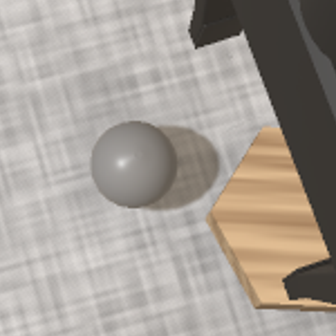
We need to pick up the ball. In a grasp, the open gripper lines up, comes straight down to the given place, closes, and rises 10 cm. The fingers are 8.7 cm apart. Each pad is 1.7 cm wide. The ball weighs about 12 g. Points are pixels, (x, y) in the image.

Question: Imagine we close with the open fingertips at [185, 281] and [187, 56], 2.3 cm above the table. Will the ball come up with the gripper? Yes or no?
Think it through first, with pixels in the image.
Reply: Way in: clear.
The fingers overlap it by 0.7 cm from their tips.
They meet a corner or a slope.
That's too steep for friction to hold.
Answer: No
